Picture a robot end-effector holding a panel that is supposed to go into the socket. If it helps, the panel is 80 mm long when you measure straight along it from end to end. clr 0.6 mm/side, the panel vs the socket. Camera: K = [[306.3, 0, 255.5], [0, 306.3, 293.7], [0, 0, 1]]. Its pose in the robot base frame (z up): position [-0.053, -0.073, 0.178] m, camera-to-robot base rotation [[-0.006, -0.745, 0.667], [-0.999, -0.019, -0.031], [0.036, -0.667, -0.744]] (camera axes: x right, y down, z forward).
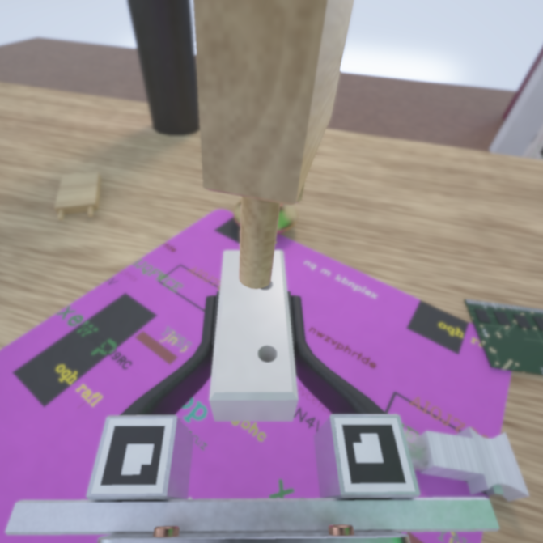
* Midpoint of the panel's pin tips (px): (276, 233)
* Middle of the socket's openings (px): (266, 315)
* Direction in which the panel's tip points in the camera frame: [-0.06, 0.75, 0.66]
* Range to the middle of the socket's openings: 9.2 cm
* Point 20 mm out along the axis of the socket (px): (268, 266)
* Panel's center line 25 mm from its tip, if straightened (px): (290, 28)
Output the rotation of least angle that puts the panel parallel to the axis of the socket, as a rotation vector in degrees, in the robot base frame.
[-3, -7, 0]
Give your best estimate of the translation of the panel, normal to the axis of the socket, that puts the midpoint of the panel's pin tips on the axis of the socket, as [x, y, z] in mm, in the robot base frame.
[16.4, -0.1, 0.0]
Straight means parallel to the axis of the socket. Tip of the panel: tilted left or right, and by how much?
Left by 3°
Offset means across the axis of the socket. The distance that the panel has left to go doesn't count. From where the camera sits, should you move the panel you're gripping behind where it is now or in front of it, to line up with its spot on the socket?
Behind
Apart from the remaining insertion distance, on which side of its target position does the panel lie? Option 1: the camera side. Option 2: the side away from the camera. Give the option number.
1
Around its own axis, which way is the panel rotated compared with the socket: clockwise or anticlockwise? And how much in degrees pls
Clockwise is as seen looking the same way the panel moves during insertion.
Clockwise, 16°
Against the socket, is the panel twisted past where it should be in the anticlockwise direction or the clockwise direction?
clockwise
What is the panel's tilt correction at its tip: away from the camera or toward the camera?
The tip needs 7° away from the camera.
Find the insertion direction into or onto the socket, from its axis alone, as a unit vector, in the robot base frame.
[0.00, -0.03, -1.00]
